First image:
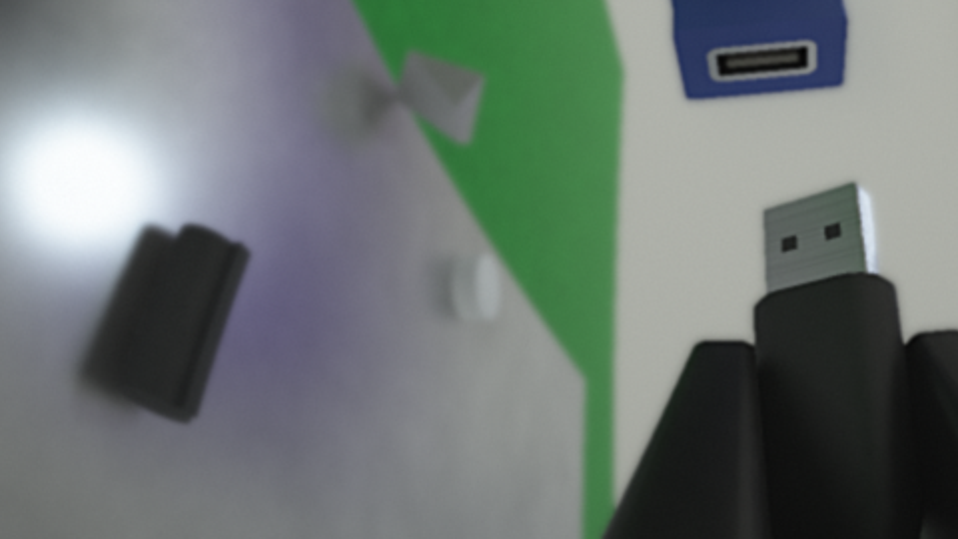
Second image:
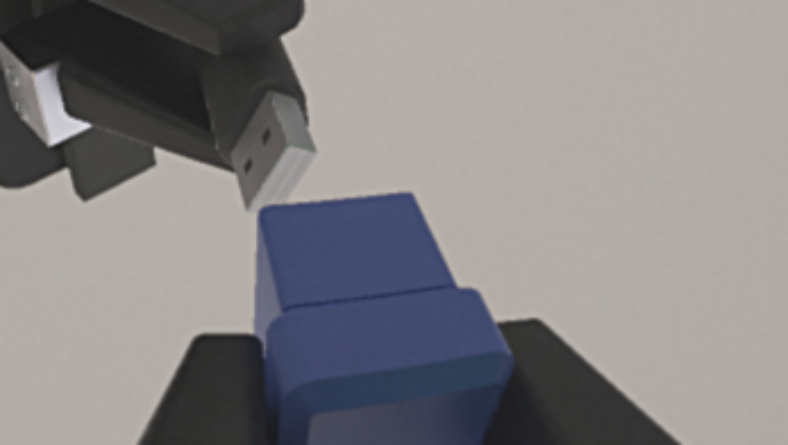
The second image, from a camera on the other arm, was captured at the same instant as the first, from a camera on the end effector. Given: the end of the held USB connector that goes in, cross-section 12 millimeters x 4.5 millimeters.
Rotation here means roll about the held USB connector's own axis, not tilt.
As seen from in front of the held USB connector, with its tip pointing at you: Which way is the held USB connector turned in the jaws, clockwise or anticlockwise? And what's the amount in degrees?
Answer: clockwise, 30.5 degrees
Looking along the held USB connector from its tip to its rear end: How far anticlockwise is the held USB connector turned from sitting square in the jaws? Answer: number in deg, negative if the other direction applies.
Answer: -30.5
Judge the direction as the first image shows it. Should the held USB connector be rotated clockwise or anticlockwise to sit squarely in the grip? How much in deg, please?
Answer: clockwise, 30.5 degrees
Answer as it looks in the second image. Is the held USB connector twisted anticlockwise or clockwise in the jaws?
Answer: clockwise
